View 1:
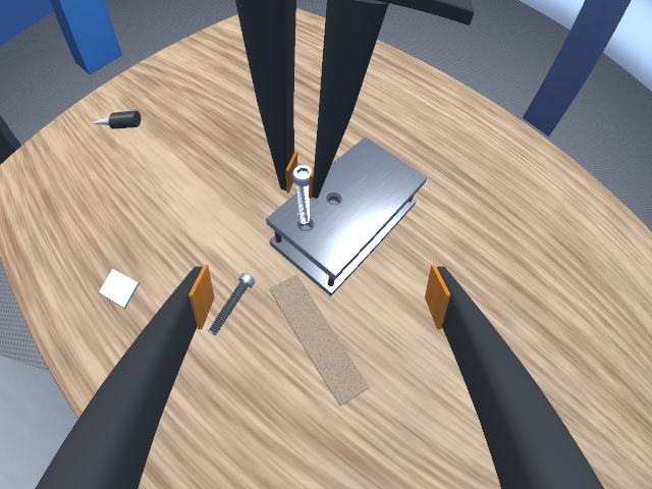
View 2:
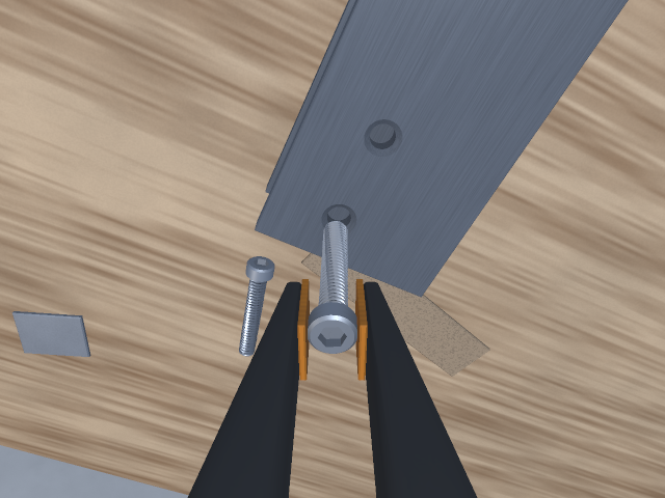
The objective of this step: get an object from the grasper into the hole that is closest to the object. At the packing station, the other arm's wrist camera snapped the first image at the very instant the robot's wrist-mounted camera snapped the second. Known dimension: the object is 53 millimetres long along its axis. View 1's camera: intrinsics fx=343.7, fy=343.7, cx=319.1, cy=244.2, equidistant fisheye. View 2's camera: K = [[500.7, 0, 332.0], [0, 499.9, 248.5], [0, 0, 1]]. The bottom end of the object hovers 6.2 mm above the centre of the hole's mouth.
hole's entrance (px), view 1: (305,224)
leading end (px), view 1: (304,219)
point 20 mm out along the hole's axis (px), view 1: (306,208)
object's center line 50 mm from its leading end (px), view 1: (302,174)
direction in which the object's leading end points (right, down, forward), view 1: [-0.03, 0.47, 0.88]
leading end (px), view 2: (335,230)
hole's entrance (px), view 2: (339,220)
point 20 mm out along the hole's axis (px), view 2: (339,250)
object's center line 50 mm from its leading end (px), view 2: (332,330)
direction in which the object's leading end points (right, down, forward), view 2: [0.02, -0.52, 0.85]
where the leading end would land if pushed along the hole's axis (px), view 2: (335,221)
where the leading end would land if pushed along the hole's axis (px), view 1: (303,224)

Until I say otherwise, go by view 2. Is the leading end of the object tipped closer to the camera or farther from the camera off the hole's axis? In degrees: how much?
closer, 1°

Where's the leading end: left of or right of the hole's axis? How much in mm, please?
left, 1.2 mm

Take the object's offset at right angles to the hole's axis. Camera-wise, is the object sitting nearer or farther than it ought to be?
farther

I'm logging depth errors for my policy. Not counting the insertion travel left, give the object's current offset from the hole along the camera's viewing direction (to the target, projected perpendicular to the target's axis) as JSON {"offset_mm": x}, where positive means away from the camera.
{"offset_mm": 0.6}
